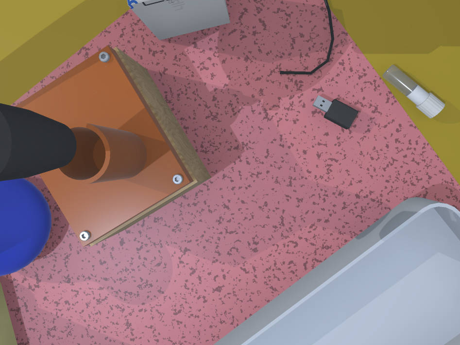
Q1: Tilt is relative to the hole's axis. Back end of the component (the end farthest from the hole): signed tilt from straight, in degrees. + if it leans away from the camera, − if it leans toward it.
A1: 4°

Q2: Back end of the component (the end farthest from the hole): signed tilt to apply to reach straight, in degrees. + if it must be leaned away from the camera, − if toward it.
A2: -4°

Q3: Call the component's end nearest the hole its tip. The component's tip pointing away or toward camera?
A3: toward

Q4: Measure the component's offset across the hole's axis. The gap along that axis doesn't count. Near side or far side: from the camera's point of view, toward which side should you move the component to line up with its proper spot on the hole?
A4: Far side

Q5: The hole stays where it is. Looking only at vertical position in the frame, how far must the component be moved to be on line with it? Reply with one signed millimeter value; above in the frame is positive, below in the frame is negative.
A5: -3.3 mm
